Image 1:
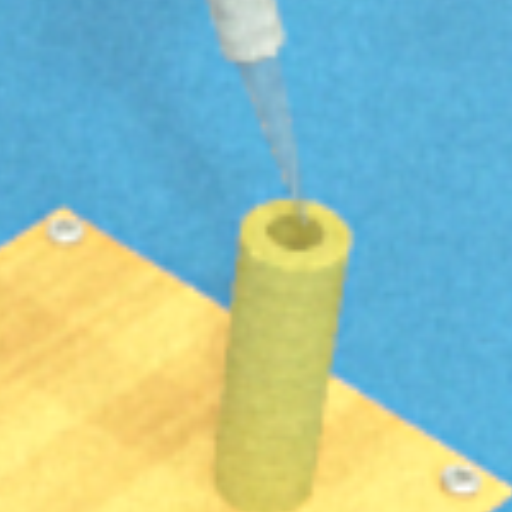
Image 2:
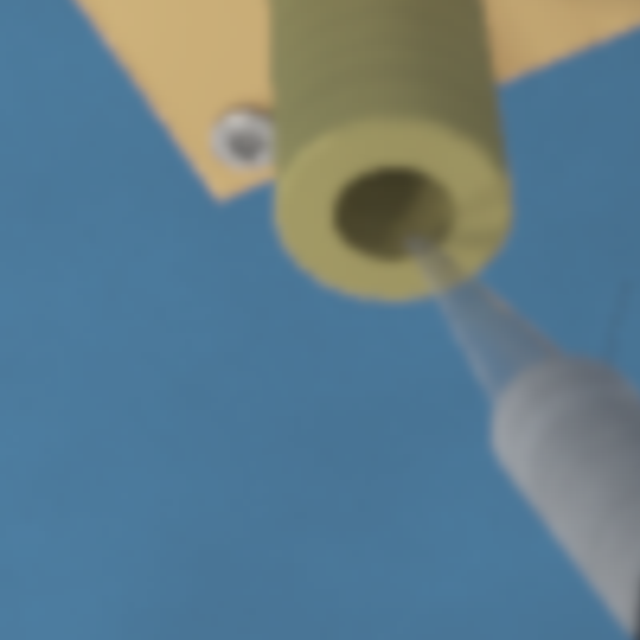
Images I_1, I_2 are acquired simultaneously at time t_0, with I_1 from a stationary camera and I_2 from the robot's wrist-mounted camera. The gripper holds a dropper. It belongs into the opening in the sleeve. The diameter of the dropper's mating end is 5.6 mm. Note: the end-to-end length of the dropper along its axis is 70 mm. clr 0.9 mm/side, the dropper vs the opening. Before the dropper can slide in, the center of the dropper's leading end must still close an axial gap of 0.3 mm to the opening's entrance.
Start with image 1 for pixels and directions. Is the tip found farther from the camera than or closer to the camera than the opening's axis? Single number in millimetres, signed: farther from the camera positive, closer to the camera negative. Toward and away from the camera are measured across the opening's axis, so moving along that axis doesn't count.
+2.0

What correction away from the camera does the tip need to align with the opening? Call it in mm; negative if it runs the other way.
-2.0
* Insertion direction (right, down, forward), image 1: [0.00, 0.72, 0.69]
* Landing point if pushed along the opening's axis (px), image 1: (304, 223)
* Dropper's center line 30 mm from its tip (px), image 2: (583, 445)
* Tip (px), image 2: (415, 240)
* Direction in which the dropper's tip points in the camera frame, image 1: [0.32, 0.77, 0.55]
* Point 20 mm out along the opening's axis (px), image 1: (311, 109)

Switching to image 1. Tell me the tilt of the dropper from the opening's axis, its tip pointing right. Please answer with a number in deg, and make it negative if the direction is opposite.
+20

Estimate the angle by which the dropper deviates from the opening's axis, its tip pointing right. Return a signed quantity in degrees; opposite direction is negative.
+20
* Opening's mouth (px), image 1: (295, 231)
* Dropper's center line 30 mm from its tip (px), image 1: (248, 25)
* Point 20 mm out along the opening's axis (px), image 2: (413, 426)
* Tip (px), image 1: (304, 221)

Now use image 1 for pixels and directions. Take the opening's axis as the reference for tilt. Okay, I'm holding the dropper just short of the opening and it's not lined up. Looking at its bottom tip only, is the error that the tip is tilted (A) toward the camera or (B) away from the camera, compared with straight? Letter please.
A

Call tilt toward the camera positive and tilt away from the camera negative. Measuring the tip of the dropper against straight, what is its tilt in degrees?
+5°
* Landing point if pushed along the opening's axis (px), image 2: (415, 236)
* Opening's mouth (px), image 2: (393, 214)

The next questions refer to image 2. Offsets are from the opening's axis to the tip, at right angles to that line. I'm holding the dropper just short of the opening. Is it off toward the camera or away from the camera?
It's off away from the camera.

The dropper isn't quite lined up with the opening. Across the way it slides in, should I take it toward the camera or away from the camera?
toward
